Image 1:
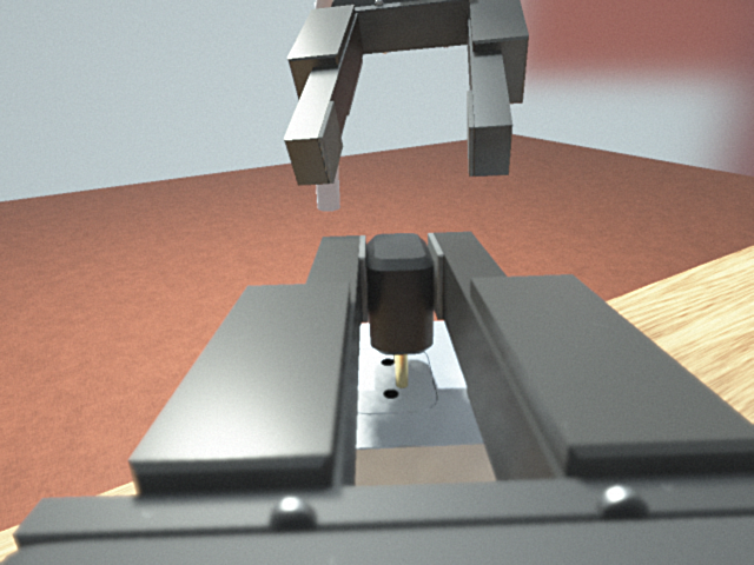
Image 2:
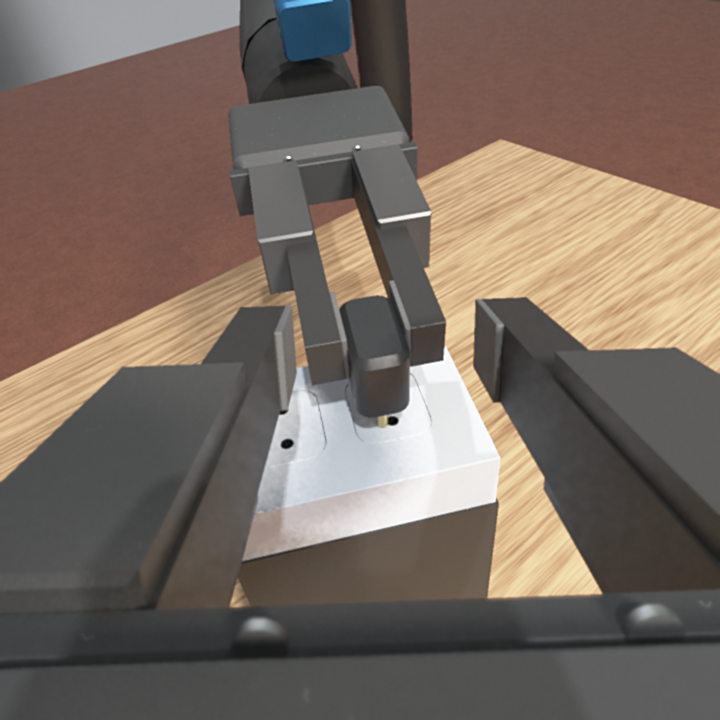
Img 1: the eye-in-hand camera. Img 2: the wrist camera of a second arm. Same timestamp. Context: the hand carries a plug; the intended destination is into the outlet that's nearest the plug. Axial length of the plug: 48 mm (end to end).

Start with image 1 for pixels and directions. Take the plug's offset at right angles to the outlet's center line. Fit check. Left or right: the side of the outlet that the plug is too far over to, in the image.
Right
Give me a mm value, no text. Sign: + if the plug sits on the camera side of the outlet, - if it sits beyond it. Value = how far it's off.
-1.3
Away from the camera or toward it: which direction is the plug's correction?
Toward the camera.
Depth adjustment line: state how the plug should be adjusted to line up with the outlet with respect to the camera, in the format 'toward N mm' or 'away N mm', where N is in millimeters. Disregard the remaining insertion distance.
toward 1.3 mm
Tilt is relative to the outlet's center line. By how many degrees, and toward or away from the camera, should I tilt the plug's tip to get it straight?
6 degrees, away from the camera.
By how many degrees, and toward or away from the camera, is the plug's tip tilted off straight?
6 degrees, toward the camera.
